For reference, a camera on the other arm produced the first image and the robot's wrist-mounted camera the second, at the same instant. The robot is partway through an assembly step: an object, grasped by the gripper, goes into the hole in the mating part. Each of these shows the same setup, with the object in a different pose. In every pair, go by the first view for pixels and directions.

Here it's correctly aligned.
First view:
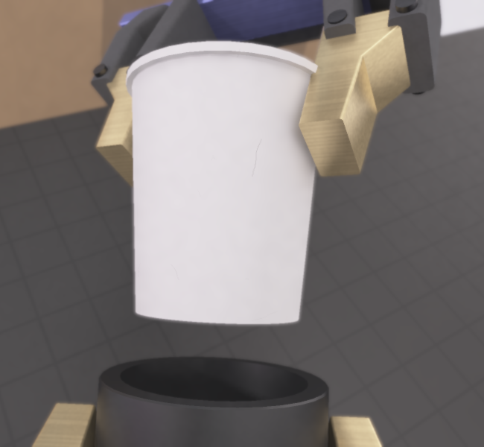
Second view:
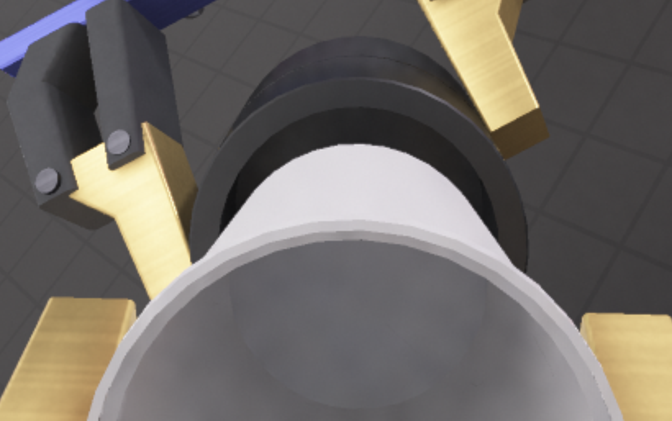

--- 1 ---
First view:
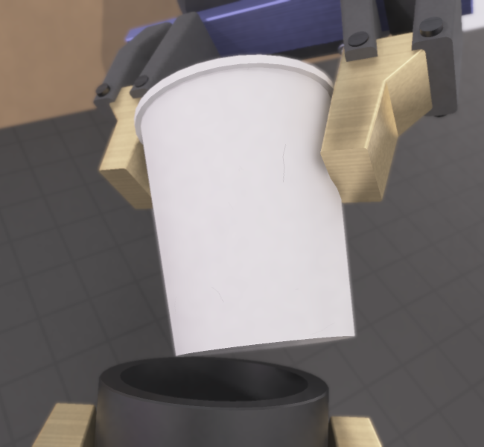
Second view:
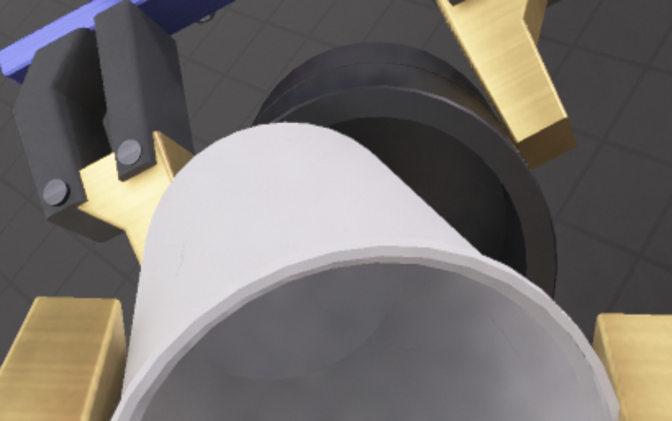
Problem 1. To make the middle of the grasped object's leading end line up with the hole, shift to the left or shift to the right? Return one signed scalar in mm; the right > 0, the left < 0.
-12
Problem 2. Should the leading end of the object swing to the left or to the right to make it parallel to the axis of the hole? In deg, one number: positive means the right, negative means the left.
-9
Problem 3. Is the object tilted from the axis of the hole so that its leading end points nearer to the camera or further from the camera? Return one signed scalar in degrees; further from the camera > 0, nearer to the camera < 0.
-11
